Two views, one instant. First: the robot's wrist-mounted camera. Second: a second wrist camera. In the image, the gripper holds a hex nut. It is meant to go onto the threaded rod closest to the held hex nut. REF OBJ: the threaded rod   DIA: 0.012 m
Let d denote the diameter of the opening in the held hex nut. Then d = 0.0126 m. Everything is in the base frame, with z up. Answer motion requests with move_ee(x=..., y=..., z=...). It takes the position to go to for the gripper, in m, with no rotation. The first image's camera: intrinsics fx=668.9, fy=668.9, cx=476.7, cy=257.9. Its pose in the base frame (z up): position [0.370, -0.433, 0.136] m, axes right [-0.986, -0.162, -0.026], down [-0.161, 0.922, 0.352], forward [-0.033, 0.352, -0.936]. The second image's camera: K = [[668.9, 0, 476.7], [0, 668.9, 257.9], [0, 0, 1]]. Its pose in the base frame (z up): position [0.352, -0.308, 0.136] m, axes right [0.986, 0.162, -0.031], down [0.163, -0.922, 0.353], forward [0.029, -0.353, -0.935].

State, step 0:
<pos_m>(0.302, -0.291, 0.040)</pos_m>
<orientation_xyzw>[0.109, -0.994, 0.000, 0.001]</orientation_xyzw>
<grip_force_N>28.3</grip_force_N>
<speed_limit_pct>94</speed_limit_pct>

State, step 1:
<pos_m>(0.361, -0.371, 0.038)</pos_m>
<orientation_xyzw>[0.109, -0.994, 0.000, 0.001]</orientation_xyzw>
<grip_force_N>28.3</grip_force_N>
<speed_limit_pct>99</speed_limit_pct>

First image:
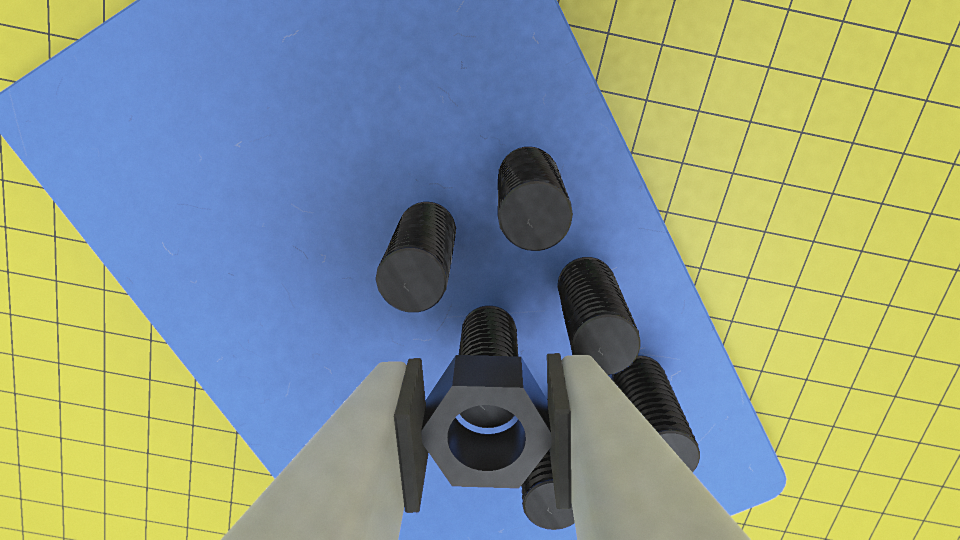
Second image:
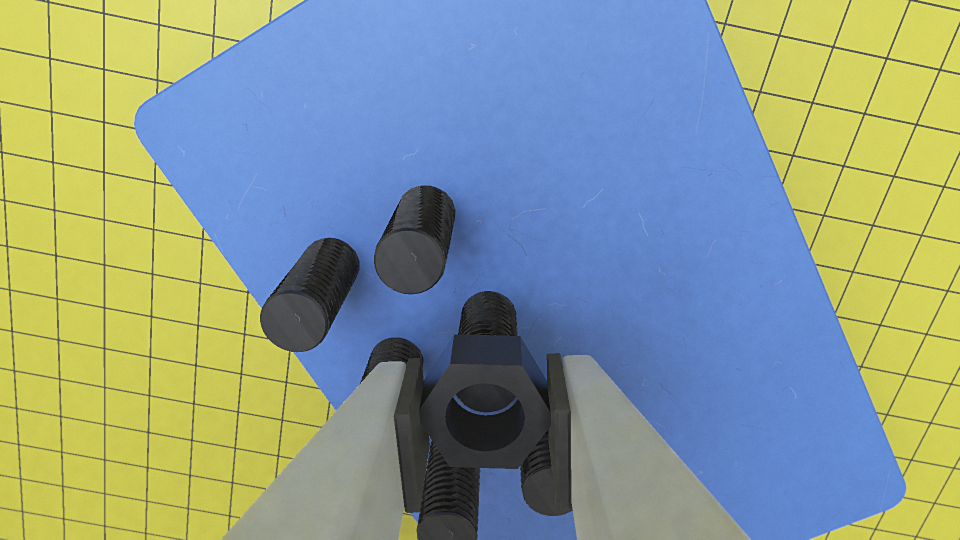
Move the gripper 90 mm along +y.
move_ee(x=0.361, y=-0.281, z=0.038)
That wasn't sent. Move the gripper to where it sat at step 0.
move_ee(x=0.302, y=-0.291, z=0.040)
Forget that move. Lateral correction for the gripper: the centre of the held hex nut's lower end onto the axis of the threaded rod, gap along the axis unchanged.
move_ee(x=0.361, y=-0.371, z=0.038)
